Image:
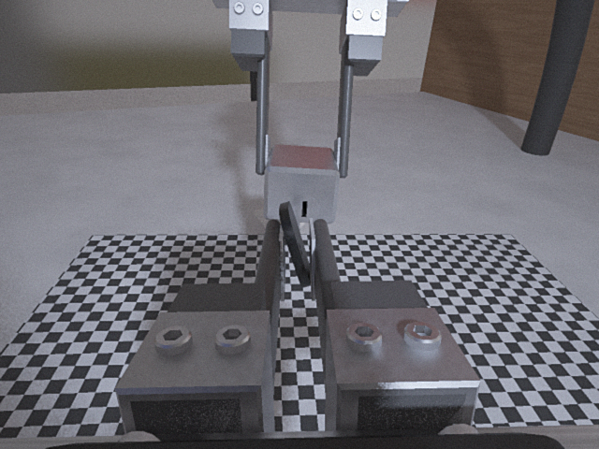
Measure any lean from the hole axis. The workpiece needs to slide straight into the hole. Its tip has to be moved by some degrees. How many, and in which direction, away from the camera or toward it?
11.9 degrees, toward the camera.
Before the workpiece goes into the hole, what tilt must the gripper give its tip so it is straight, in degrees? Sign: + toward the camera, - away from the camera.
+11.9°
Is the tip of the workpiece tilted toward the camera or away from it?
away
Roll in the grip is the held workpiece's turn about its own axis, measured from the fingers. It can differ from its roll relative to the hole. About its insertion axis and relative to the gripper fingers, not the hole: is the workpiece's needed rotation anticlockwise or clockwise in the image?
clockwise
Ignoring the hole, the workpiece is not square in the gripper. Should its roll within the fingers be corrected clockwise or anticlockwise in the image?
Clockwise
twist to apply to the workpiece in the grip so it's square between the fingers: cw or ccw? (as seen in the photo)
cw
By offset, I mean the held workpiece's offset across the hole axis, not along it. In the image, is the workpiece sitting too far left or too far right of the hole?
Left
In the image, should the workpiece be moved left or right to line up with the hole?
Right
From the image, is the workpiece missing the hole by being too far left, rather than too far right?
Yes
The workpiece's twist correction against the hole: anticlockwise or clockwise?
The twist correction is clockwise.
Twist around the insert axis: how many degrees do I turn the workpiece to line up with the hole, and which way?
20.2°, clockwise
